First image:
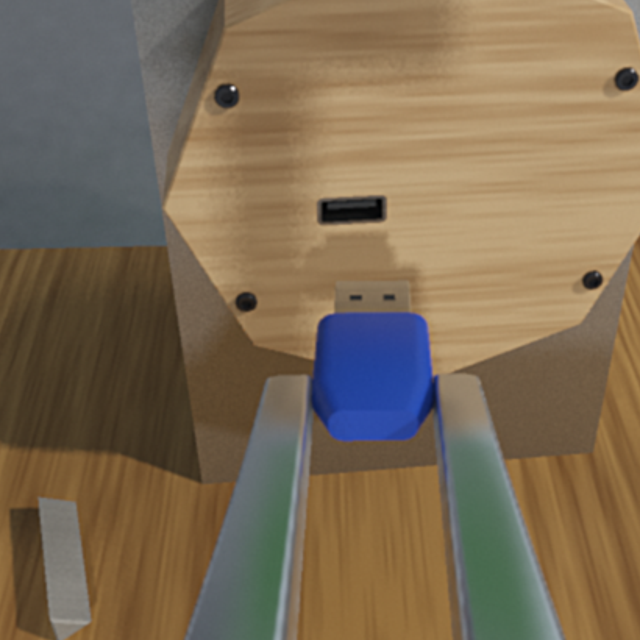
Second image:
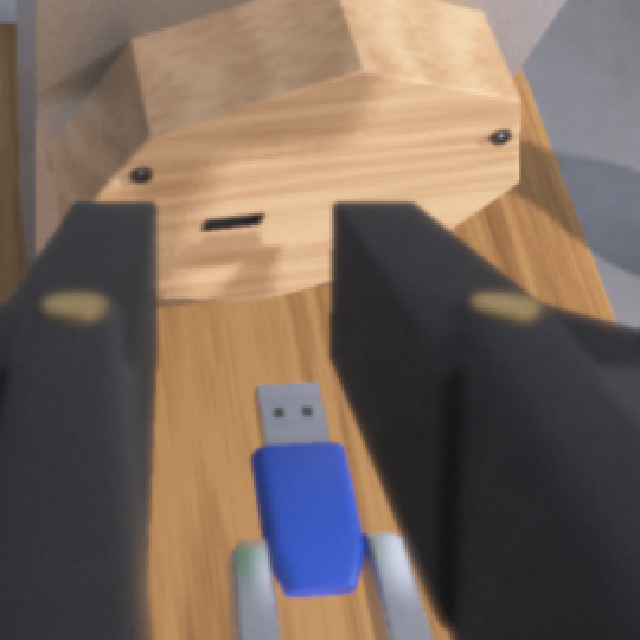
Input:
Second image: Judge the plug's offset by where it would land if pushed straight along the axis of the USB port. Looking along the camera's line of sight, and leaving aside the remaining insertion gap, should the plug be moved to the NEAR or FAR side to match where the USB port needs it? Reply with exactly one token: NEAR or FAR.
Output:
FAR
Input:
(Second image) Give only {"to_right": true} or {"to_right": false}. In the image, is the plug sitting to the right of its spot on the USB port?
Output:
{"to_right": true}
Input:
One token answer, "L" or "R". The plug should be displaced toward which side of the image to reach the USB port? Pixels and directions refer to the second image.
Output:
L
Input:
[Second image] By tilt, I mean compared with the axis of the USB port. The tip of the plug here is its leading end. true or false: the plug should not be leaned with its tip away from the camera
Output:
true
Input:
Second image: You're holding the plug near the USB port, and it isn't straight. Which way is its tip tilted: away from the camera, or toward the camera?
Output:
away
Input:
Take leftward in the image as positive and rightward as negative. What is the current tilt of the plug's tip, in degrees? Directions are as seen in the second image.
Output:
-4°
